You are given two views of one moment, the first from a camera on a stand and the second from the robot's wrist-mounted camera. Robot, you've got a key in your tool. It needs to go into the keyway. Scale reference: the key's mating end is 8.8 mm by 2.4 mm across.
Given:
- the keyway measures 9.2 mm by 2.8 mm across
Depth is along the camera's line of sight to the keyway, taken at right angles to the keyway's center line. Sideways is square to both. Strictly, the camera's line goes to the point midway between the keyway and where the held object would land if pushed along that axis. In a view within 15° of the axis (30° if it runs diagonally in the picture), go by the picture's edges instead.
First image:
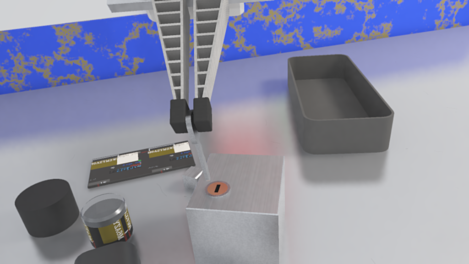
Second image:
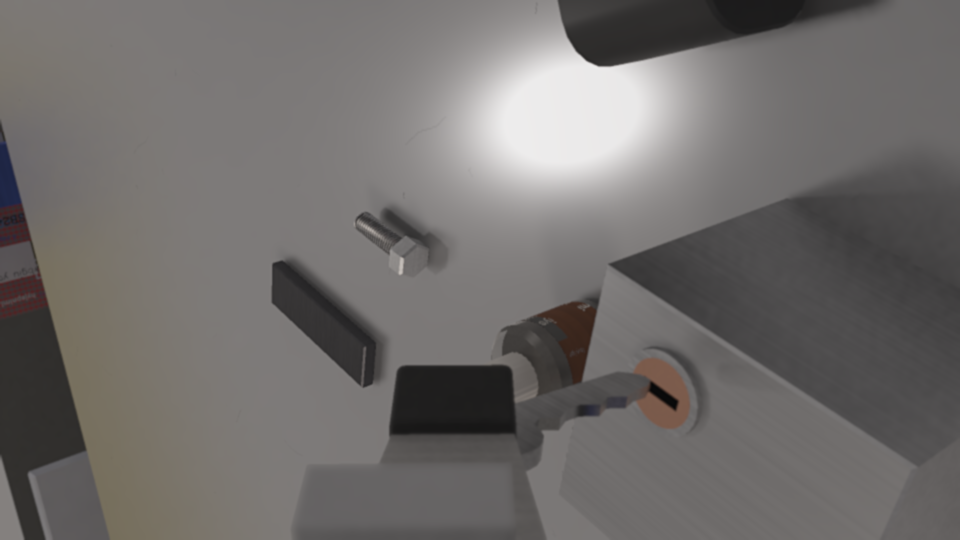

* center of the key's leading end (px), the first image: [208, 180]
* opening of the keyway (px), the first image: [217, 188]
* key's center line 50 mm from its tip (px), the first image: [190, 118]
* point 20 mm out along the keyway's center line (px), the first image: [214, 165]
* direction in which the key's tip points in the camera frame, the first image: [0.20, 0.87, 0.46]
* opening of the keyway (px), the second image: [660, 393]
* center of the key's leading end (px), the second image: [644, 382]
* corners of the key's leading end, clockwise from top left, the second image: [640, 374], [650, 379], [648, 390], [638, 385]
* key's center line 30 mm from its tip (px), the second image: [531, 419]
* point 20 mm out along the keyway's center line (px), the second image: [588, 428]
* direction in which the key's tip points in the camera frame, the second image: [0.74, -0.15, 0.65]
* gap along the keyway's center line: 6.9 mm
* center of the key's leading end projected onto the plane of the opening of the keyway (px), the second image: [668, 371]
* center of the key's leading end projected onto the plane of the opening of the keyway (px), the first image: [209, 187]
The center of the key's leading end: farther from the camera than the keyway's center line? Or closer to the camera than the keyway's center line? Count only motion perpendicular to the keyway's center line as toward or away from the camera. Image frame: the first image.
farther
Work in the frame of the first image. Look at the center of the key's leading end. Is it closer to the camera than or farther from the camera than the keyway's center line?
farther
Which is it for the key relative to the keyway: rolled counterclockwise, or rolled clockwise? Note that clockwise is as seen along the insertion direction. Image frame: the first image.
counterclockwise
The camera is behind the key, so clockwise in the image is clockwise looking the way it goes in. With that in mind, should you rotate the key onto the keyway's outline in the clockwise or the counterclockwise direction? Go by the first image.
Rotate it in the clockwise direction.
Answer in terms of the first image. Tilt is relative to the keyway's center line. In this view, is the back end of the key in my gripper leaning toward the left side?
Yes
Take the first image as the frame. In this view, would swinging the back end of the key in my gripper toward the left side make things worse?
Yes
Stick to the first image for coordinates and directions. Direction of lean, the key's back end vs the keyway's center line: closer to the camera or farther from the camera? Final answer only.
farther
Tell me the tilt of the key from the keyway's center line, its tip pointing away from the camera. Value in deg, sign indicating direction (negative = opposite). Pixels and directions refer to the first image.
-1.8
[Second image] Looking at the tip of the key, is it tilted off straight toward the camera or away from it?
Away
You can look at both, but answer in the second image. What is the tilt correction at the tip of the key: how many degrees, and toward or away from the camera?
5.6° toward the camera
